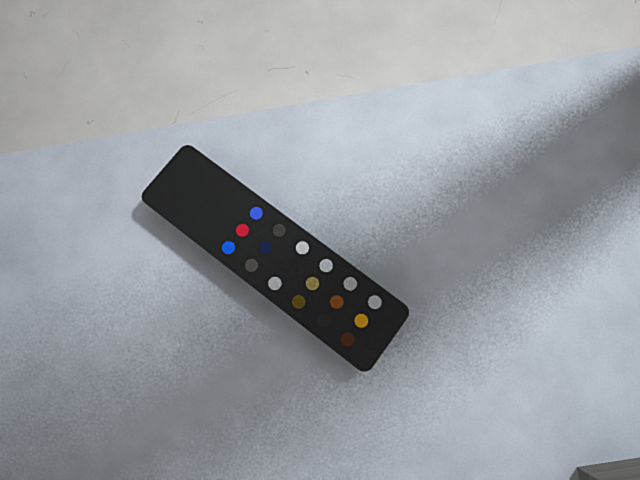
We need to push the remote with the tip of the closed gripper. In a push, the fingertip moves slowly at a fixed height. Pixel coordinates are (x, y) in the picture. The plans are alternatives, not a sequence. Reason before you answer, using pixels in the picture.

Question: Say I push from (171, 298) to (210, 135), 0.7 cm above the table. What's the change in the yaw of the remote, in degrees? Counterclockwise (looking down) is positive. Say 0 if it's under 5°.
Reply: Center of mass: (273, 254)
Looking along the push, its line passes 5.1 cm left of the center of mass.
Pushing on the left turns it clockwise.
Answer: -33

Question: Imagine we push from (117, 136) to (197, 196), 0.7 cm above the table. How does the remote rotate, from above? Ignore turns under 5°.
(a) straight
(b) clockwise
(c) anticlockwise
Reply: Center of mass: (273, 254)
The line of the push goes through the center of mass.
That leaves almost no lever to turn it.
Answer: a

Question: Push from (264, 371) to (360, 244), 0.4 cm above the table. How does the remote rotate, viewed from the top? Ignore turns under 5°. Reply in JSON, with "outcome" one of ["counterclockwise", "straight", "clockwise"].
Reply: Center of mass: (273, 254)
Looking along the push, its line passes 3.5 cm right of the center of mass.
Pushing on the right turns it counterclockwise.
Answer: {"outcome": "counterclockwise"}
